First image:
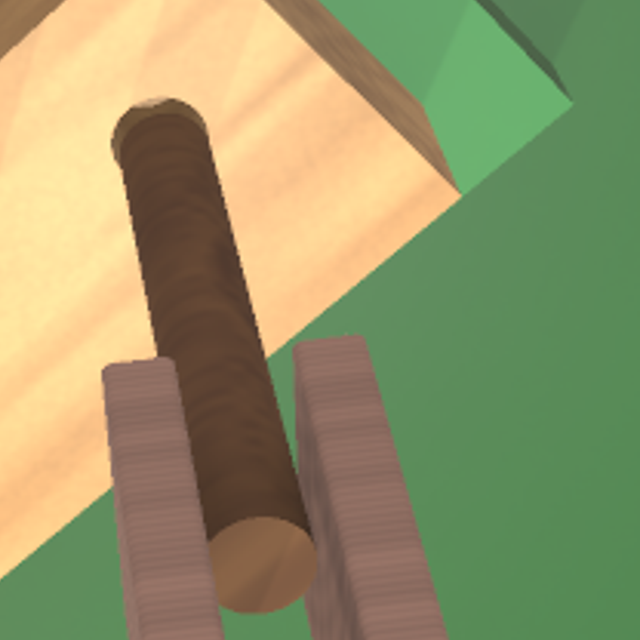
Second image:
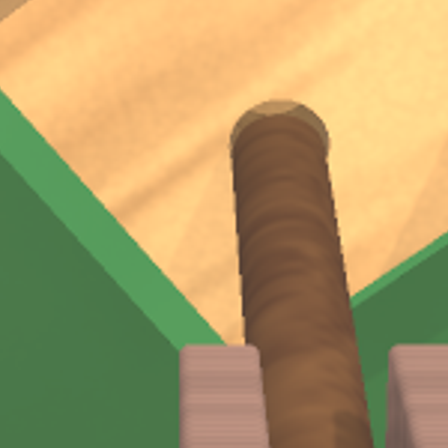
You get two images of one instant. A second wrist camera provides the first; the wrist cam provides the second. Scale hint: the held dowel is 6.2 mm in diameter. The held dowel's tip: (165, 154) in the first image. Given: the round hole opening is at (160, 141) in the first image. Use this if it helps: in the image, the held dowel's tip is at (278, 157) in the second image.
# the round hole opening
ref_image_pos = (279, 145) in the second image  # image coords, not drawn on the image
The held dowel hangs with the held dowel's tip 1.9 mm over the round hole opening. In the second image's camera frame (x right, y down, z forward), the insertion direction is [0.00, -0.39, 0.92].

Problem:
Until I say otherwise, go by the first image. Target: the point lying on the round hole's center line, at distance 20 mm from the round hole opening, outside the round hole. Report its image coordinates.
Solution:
(192, 286)

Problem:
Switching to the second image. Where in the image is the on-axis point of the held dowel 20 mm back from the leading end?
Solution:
(296, 307)

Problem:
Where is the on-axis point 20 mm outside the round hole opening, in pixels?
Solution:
(296, 291)

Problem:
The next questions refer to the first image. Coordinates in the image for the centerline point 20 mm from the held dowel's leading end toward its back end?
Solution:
(198, 302)

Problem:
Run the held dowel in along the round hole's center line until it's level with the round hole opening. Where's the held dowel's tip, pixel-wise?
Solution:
(162, 142)

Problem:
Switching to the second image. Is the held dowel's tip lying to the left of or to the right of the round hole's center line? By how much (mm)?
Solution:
0.1 mm left

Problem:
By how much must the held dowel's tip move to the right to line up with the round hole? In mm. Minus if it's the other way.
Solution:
0.1

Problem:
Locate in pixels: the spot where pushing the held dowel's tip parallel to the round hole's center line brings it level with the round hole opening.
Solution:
(277, 145)

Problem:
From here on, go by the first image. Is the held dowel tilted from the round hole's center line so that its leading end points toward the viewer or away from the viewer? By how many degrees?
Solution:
0.0 degrees
